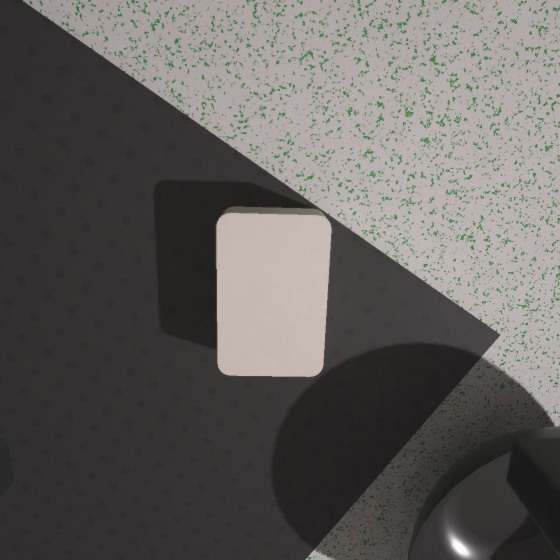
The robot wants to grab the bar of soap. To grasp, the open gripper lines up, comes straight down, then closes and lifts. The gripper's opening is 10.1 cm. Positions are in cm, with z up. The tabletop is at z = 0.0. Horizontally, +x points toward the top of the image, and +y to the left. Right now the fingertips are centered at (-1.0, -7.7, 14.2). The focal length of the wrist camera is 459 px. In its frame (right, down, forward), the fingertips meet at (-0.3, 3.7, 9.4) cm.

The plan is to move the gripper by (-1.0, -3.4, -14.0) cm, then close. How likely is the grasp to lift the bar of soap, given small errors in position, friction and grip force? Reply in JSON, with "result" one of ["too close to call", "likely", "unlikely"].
{"result": "unlikely"}

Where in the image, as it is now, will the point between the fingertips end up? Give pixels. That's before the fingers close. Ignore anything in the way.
(334, 294)

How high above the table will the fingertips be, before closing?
0.1 cm

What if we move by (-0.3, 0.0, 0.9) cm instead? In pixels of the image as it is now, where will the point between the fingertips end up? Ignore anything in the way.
(263, 500)

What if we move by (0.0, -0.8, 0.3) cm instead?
(305, 466)

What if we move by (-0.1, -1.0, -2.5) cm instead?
(303, 397)
